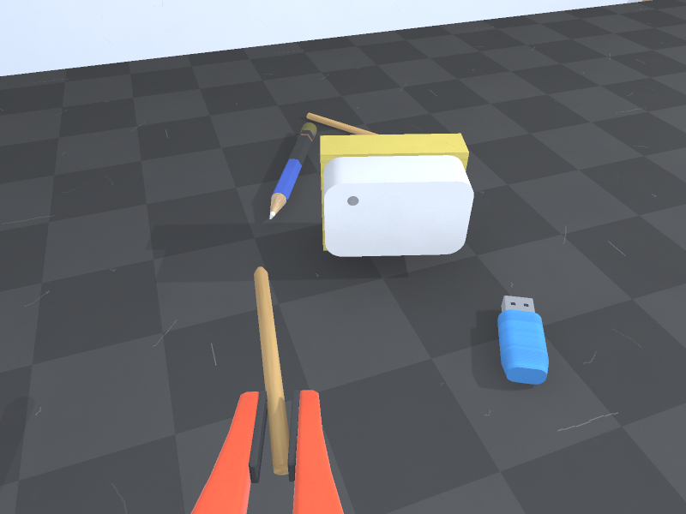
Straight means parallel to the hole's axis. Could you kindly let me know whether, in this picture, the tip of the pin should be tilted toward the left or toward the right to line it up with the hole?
The tip should be tilted toward the right.

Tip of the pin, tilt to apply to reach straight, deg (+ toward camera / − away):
3°

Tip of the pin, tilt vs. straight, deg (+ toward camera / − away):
-3°

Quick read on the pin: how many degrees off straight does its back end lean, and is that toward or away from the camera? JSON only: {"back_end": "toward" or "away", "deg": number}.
{"back_end": "toward", "deg": 3}

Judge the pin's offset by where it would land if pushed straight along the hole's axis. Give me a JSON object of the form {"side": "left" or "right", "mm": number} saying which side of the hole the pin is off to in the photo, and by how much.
{"side": "left", "mm": 31.7}

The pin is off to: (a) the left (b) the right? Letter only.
a

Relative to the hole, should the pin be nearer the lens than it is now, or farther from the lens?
Farther

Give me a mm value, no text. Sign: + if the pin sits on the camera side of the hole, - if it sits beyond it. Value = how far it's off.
8.4
